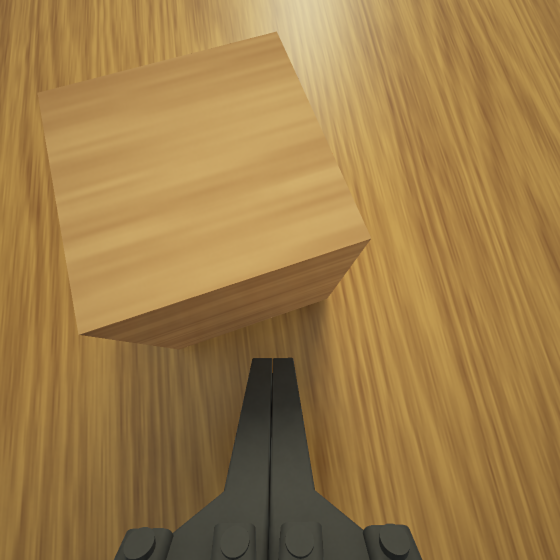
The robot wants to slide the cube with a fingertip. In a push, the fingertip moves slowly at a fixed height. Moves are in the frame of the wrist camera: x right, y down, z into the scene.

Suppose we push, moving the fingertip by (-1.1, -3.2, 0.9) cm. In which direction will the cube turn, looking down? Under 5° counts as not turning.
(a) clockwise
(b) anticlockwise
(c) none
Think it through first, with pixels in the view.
The push goes from (273, 383) to (244, 291).
In the view, it goes mostly up.
The center of mass is at (218, 221). Projected to the push's height, it's at (228, 243).
The push's line passes through the center of mass.
Pushing up, through the center of mass, slides it with almost no turn.
Answer: c

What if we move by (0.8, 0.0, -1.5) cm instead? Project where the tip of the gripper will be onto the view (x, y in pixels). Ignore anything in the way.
(300, 400)

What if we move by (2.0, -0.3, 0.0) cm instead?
(330, 373)

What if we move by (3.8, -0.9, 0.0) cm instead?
(381, 358)
